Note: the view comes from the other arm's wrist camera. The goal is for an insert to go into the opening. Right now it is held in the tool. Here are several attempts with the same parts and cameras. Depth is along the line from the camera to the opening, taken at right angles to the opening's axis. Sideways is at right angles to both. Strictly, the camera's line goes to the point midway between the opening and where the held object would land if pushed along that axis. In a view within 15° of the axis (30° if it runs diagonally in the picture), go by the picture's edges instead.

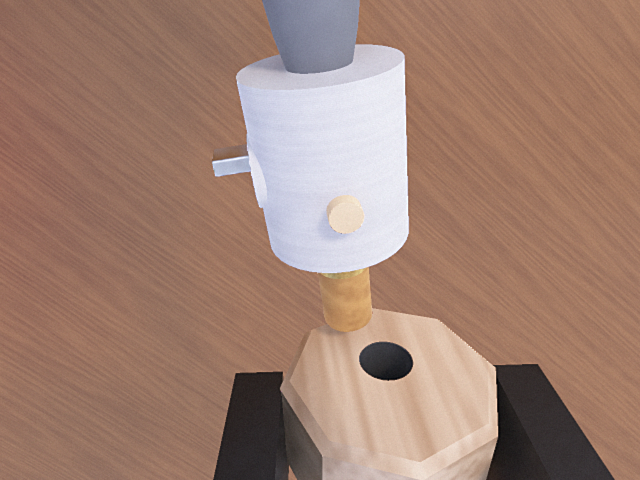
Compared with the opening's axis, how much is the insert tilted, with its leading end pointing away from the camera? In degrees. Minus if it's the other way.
2

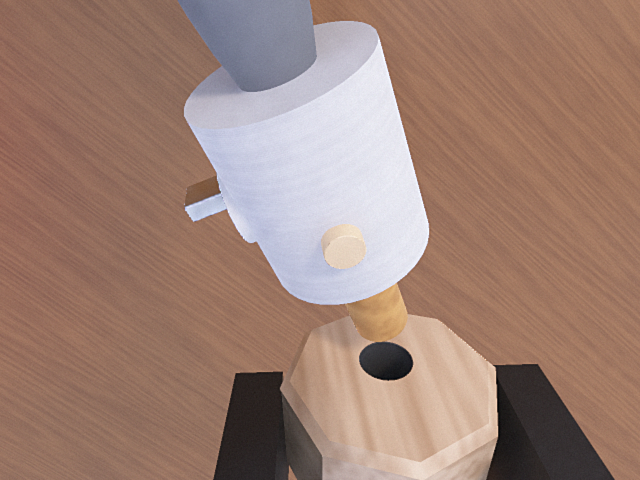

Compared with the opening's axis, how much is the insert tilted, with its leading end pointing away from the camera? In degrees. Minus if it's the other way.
13

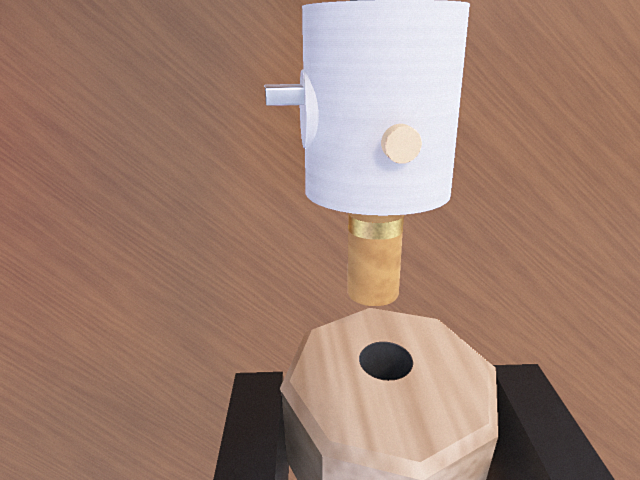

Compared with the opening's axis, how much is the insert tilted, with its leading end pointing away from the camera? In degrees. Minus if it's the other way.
-8

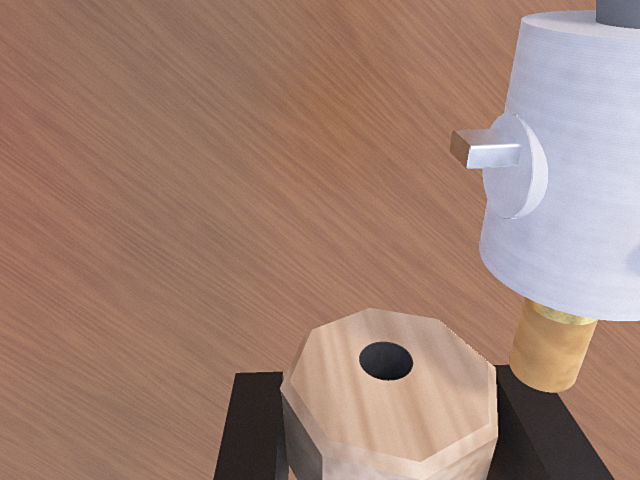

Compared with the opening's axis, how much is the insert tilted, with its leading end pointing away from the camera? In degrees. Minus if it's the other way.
0

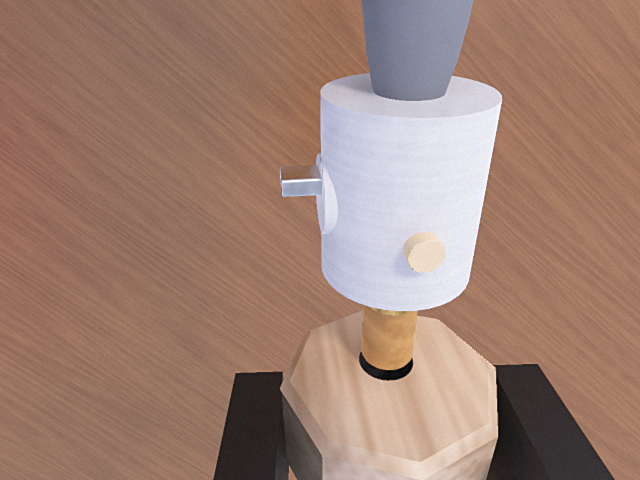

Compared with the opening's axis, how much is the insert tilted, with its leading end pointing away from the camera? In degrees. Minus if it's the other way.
0
